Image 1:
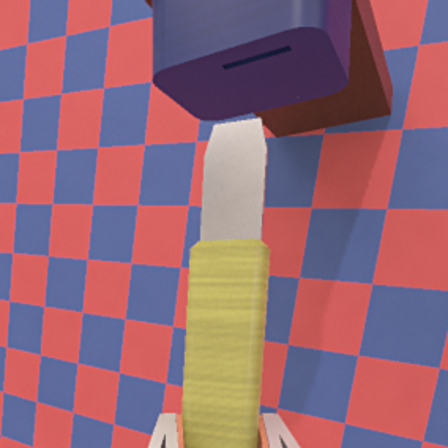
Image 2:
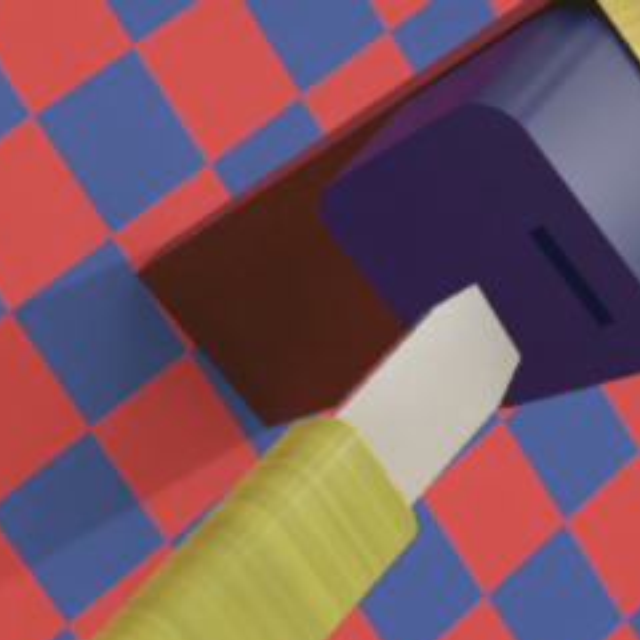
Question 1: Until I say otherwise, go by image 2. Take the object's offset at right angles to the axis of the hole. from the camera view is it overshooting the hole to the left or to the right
to the left

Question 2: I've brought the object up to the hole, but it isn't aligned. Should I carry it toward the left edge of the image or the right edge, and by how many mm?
The right edge, 4 mm

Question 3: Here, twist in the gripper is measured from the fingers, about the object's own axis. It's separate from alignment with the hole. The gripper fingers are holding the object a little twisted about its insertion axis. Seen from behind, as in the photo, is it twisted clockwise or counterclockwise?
Counterclockwise

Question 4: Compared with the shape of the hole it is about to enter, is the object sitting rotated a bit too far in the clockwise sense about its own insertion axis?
Yes

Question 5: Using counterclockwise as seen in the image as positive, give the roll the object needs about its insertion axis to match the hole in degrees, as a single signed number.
6

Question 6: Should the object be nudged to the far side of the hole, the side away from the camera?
Yes

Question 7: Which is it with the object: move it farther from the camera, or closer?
Move it farther from the camera, 2 mm.

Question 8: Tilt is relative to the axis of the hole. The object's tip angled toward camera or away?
away

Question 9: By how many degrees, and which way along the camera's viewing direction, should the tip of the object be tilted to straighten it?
2° toward the camera

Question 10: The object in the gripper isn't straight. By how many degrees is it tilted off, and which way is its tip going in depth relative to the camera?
2°, tip away from the camera
